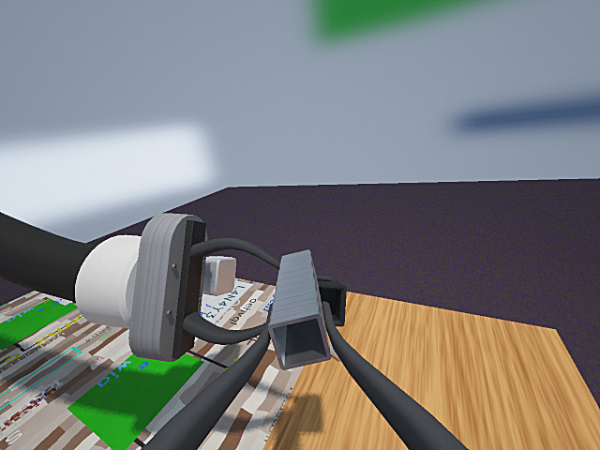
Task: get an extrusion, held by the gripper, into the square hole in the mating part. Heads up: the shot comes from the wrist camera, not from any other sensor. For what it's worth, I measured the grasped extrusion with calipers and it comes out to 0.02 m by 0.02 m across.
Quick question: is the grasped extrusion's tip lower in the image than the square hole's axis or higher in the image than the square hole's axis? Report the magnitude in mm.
27.2 mm higher

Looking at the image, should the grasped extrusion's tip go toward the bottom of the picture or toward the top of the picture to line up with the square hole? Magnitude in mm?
27.2 mm down

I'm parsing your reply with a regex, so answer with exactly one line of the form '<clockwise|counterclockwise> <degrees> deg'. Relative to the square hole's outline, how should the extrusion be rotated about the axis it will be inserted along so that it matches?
clockwise 19.0 deg

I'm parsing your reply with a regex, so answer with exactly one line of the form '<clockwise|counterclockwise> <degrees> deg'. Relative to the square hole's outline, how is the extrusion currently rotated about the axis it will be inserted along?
counterclockwise 19.0 deg

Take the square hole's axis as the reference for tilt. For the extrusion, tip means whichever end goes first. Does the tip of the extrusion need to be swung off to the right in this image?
No.

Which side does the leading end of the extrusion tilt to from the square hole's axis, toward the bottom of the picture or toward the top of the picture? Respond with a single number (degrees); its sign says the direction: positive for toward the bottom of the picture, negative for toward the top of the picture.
-15.5

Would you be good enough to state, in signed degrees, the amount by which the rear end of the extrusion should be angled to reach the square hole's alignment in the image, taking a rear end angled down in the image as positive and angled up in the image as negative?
-15.5°

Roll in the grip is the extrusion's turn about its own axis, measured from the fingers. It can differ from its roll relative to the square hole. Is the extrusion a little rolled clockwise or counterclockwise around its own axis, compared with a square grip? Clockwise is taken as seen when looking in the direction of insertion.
Counterclockwise

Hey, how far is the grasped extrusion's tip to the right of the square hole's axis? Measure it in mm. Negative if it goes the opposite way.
-18.8

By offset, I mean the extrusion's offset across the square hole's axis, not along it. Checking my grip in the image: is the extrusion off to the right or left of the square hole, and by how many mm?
Left, 18.8 mm

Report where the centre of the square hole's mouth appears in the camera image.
[325, 305]

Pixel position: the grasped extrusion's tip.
[299, 266]

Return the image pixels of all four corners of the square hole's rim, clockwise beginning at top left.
[311, 288], [341, 290], [339, 321], [309, 320]

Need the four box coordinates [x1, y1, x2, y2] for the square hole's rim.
[309, 288, 341, 321]

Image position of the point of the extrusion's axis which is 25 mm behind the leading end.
[299, 282]

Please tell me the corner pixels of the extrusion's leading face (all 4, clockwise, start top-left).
[280, 256], [309, 249], [316, 276], [288, 283]

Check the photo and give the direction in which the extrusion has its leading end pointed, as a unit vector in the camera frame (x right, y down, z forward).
[-0.01, -0.20, 0.98]

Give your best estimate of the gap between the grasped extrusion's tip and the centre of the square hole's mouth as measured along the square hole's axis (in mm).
3.9

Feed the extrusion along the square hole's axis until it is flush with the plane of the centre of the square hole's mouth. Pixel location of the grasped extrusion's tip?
[298, 265]

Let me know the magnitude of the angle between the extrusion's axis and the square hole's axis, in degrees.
15.8
